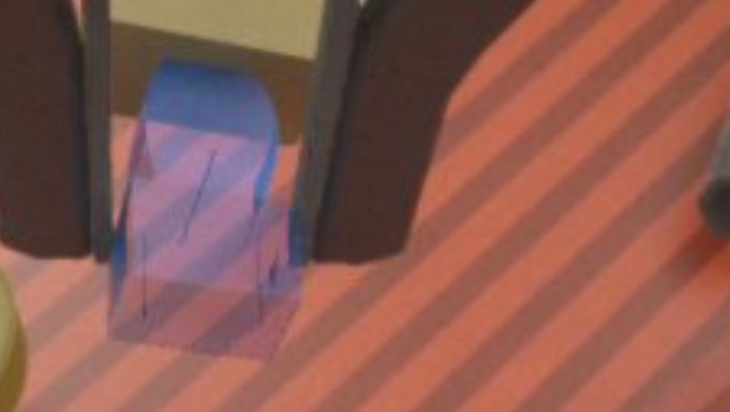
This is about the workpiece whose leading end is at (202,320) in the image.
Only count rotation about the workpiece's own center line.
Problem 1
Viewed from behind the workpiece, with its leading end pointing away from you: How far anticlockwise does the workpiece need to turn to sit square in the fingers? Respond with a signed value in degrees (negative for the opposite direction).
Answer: -12

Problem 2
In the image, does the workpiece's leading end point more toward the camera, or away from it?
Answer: Toward
